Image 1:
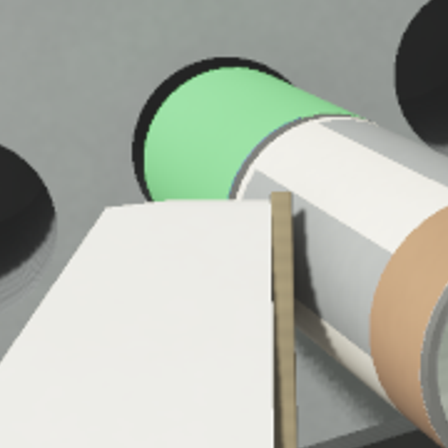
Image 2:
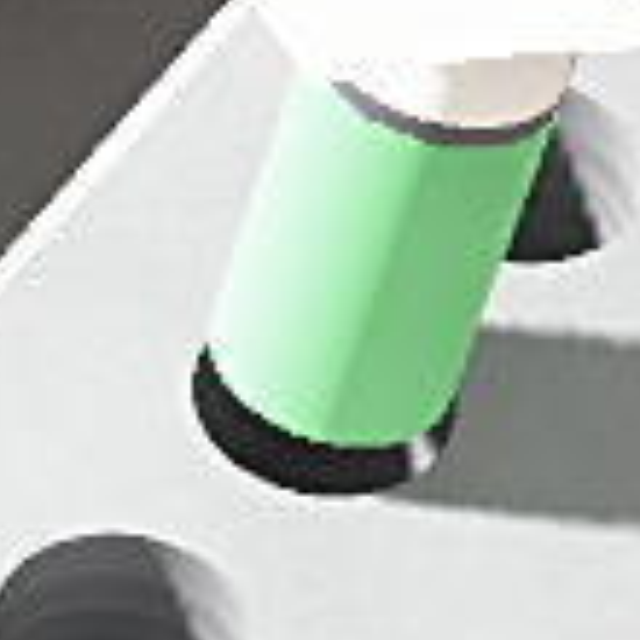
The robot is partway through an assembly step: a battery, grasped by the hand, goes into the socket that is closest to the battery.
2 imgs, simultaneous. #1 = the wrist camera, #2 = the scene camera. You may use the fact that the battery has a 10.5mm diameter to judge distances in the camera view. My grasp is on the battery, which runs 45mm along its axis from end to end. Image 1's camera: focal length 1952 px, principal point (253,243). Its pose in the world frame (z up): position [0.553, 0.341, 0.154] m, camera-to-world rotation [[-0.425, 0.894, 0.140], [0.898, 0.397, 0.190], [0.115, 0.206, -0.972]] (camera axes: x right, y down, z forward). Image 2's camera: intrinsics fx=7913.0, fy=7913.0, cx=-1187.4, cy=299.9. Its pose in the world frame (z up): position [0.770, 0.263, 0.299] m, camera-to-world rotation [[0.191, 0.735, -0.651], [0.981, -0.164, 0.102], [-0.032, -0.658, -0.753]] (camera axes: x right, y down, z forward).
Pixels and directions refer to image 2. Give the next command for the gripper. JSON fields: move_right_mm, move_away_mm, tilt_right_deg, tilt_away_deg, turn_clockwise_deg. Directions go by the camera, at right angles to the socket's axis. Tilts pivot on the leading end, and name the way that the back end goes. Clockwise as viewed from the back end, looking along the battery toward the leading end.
{"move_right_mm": 0.0, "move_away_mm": 0.0, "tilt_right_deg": -7, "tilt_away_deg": -7, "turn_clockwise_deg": 0}
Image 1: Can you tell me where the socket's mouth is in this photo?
(225,150)
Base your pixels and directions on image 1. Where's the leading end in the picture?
(229,155)
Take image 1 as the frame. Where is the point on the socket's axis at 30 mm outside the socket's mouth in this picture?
(293,257)
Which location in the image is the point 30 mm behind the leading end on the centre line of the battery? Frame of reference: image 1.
(417,273)
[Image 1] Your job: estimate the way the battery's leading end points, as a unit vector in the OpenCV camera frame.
[-0.29, -0.22, 0.93]
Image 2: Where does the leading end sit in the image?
(329,365)
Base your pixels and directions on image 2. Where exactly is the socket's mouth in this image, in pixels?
(323,396)
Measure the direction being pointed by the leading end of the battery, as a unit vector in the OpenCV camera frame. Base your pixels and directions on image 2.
[-0.12, 0.72, 0.68]
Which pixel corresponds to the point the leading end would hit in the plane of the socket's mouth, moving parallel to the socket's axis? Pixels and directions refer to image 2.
(323,396)
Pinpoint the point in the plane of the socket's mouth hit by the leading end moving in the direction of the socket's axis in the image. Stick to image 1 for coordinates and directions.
(225,150)
